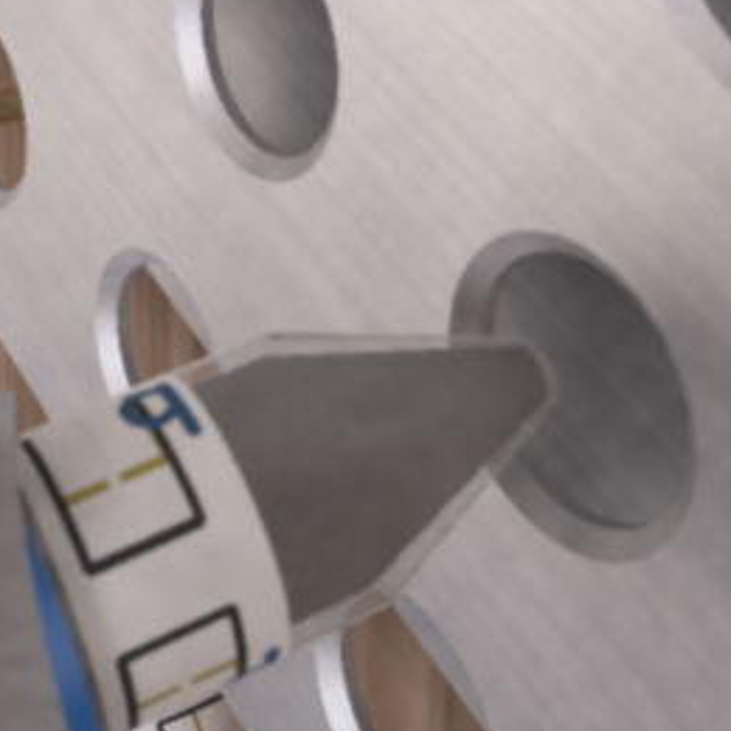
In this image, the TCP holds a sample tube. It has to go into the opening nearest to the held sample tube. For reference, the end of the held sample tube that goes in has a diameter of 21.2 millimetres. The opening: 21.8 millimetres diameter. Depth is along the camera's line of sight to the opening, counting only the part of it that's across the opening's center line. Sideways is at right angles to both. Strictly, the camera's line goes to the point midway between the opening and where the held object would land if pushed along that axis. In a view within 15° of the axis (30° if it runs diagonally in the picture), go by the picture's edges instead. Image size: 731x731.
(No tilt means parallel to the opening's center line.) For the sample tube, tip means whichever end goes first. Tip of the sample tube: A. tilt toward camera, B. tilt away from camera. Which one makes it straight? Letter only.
B

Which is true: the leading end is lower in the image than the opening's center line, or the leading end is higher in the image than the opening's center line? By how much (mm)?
2.4 mm higher

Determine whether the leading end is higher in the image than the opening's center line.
yes

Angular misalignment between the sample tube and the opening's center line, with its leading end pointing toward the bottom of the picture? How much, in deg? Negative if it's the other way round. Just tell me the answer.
-3.0

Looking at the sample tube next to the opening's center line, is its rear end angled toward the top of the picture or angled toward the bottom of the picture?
down

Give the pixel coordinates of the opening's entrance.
[563, 395]

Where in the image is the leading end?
[539, 369]

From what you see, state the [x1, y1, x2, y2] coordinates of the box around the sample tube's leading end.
[519, 336, 559, 402]

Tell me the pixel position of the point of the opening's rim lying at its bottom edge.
[622, 535]

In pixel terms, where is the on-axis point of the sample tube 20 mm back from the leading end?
[310, 472]

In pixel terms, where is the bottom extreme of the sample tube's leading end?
[554, 402]

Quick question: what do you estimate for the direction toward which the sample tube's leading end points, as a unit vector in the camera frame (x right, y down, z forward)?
[0.91, -0.32, 0.28]

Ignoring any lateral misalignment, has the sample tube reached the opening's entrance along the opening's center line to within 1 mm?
yes

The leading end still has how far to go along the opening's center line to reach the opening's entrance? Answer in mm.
0.9 mm

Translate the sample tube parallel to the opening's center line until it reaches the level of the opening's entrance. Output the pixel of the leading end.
[547, 366]

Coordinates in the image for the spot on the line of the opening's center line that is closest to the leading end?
[554, 398]
